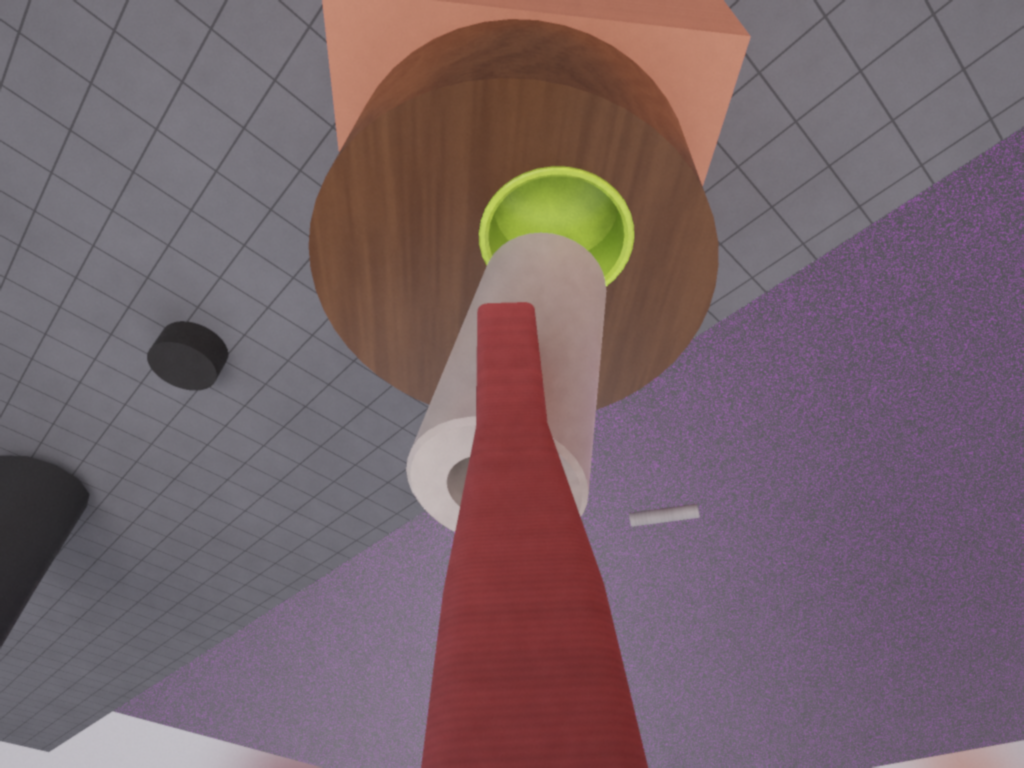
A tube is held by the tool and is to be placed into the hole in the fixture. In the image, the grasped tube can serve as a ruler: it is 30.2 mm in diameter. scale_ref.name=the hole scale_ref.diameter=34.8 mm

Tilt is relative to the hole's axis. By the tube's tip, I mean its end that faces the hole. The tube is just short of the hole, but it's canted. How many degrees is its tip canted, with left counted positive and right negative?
-6.4°
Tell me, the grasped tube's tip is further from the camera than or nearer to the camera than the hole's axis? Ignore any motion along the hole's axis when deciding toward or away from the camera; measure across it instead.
Further
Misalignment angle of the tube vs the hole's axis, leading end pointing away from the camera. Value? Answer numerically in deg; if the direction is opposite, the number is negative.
6.4
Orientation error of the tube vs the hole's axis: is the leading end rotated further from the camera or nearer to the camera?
Further
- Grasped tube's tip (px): (543,290)
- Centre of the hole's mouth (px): (556,241)
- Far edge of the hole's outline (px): (555,296)
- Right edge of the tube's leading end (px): (606,293)
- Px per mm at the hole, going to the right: 3.9
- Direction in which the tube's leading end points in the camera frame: [0.16, -0.60, 0.78]
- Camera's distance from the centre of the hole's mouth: 16.5 cm
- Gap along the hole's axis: 14.7 mm
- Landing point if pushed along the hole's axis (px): (544,256)
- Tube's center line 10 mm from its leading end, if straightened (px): (543,315)
